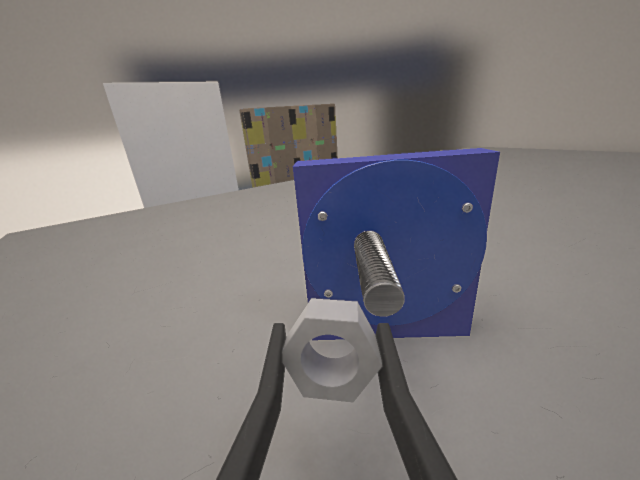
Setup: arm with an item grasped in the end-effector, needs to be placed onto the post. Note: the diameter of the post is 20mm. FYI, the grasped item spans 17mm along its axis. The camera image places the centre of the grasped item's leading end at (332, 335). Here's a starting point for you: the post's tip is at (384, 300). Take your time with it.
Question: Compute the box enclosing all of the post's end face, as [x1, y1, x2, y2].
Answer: [365, 284, 403, 316]
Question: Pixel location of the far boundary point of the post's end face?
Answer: (385, 316)
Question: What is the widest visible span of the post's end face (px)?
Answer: 39 px
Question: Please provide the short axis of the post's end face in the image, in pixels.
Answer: 32 px
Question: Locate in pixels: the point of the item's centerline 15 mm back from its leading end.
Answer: (330, 357)
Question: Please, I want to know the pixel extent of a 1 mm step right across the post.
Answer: 2.2
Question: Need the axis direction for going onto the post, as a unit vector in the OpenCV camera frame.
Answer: [0.04, -0.39, 0.92]
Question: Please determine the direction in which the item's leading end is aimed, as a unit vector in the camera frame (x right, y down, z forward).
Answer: [0.11, -0.21, 0.97]
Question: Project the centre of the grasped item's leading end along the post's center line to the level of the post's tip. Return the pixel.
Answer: (332, 306)
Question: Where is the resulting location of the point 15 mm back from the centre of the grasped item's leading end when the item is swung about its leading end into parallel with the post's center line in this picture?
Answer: (332, 364)
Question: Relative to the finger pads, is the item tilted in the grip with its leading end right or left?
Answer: Right
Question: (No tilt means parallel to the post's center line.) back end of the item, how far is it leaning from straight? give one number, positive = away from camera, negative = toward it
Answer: -12°
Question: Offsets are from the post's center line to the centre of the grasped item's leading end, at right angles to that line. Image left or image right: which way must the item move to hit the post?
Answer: Image right
